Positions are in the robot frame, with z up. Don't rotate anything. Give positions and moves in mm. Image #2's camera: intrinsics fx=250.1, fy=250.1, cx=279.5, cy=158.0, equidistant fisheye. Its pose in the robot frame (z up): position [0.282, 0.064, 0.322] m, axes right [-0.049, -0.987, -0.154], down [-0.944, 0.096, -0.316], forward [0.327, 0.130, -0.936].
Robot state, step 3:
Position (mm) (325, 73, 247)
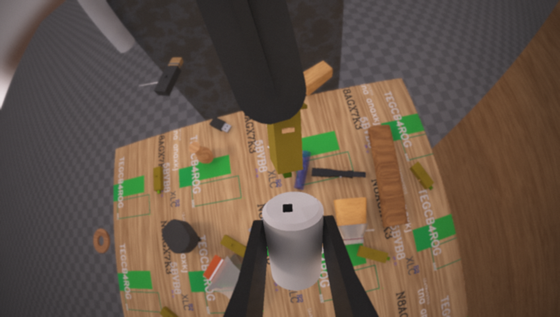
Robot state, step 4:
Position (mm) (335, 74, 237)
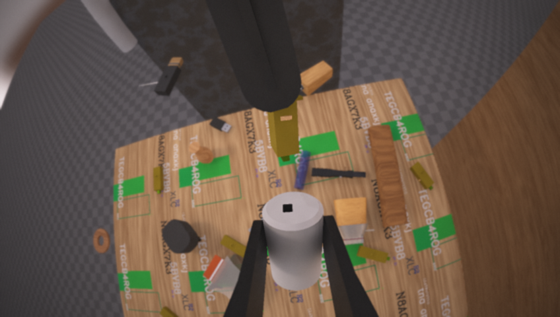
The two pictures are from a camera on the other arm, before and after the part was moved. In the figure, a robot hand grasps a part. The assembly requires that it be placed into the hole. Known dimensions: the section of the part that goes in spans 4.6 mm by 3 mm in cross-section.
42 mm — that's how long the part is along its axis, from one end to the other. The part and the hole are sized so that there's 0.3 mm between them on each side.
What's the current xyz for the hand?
(335, 74, 237)
